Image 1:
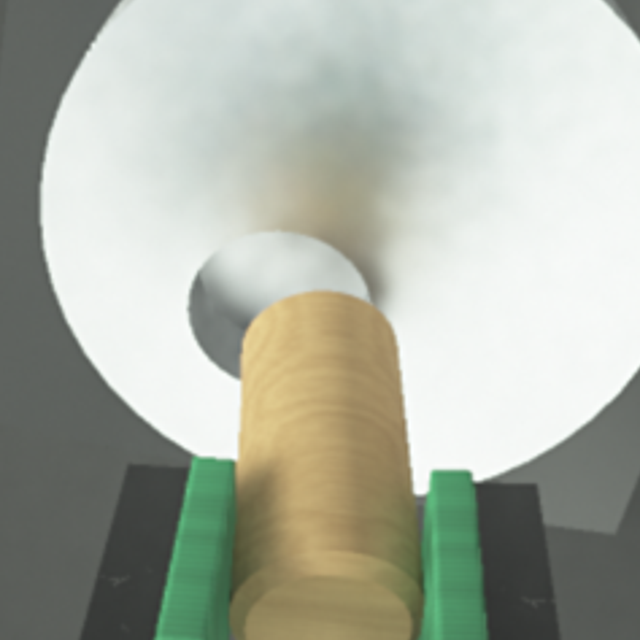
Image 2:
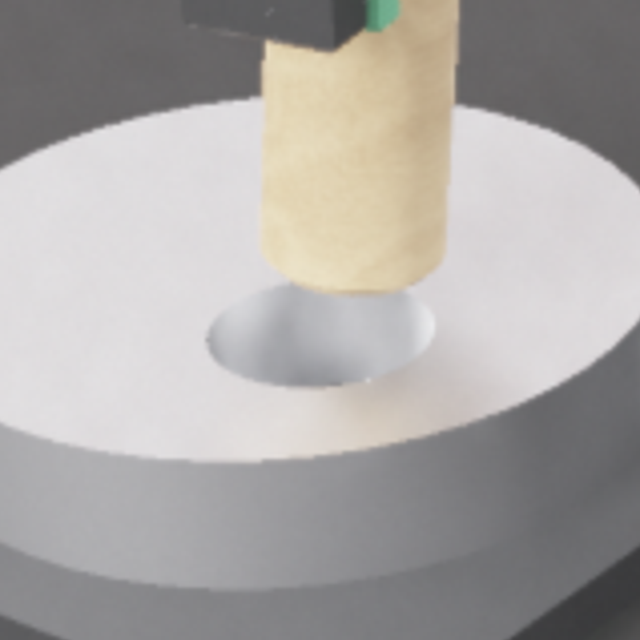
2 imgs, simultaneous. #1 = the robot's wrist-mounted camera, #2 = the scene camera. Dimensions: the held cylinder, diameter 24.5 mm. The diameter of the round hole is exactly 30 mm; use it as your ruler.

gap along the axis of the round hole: 7 mm
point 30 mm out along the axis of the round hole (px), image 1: x=264, y=420

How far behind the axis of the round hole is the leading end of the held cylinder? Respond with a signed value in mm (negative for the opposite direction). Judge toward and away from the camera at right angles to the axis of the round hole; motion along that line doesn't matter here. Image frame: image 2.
5

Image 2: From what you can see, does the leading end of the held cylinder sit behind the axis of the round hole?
yes
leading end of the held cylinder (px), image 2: x=352, y=260
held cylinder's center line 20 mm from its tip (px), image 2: x=357, y=121
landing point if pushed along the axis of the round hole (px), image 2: x=356, y=310
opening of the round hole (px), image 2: x=320, y=332
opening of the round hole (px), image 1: x=278, y=313

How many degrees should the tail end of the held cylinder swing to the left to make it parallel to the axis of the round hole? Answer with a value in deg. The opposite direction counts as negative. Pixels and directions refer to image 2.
6
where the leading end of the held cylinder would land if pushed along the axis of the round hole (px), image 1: x=322, y=323
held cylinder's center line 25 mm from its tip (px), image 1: x=323, y=452
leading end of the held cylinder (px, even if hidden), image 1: x=320, y=347
